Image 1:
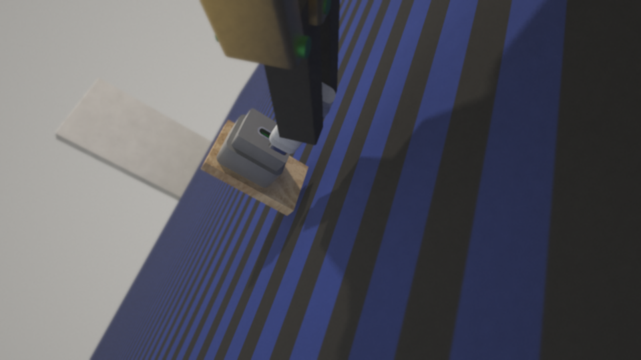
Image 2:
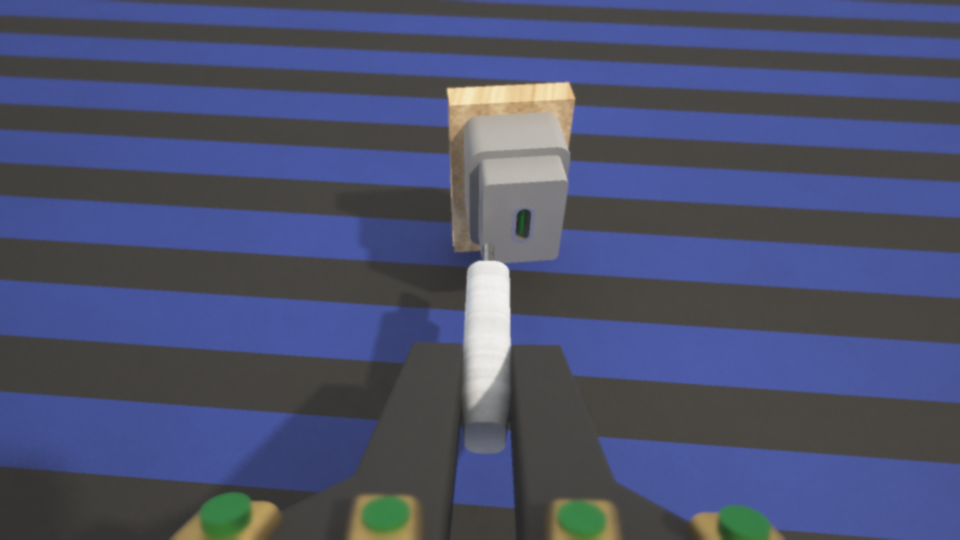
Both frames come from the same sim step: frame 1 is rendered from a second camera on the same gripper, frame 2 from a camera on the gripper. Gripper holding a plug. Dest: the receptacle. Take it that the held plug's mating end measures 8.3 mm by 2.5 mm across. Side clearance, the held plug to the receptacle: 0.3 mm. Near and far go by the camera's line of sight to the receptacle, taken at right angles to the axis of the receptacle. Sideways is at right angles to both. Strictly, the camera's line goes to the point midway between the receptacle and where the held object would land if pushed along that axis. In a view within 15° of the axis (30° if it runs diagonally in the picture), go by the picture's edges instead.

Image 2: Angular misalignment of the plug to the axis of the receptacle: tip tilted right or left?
Right
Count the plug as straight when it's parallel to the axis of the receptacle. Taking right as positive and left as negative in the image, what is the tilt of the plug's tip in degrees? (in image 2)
7°
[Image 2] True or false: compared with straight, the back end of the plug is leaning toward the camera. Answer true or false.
true
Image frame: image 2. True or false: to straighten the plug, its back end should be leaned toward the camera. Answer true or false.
false
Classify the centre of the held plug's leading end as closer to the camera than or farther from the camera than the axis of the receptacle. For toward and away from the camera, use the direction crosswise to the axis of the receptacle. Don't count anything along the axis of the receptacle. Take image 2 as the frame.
Farther
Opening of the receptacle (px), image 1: (268, 135)
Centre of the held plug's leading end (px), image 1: (277, 149)
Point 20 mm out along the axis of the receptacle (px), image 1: (291, 108)
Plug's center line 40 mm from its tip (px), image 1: (318, 96)
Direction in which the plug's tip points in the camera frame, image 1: [-0.41, 0.37, 0.83]
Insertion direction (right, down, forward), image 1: [-0.52, 0.43, 0.74]
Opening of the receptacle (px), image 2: (523, 224)
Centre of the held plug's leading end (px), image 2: (488, 257)
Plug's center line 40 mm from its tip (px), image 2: (485, 422)
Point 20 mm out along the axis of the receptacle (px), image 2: (539, 298)
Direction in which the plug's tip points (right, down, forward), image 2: [0.02, -0.68, 0.73]
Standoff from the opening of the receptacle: 4 mm
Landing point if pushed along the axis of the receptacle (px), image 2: (486, 243)
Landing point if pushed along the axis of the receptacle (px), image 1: (273, 154)
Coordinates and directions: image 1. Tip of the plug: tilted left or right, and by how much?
Right by 3°
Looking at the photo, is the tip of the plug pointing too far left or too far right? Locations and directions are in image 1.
It's pointing too far right.
